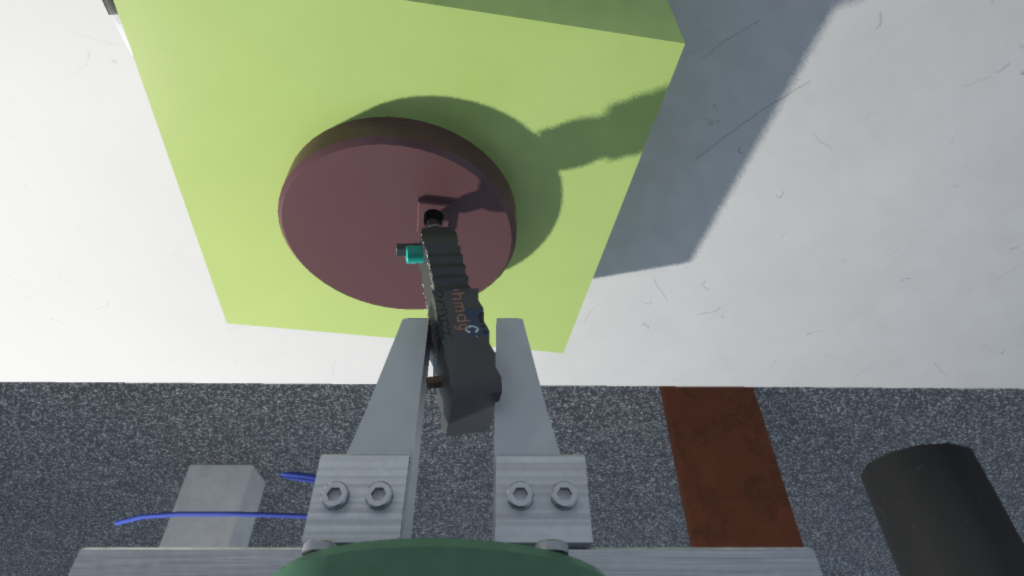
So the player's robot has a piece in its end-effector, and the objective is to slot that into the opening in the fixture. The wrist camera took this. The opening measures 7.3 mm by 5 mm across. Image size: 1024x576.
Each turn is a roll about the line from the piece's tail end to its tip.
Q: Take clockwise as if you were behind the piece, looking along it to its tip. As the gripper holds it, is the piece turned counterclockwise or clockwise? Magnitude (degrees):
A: Clockwise, 11 degrees

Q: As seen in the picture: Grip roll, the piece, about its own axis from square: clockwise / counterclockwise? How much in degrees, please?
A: Clockwise, 11 degrees
